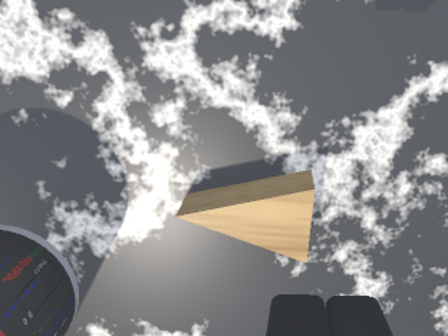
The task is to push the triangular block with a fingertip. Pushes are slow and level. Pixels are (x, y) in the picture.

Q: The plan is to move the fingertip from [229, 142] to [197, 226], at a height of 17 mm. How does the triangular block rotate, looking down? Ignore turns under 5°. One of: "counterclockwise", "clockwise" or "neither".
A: counterclockwise
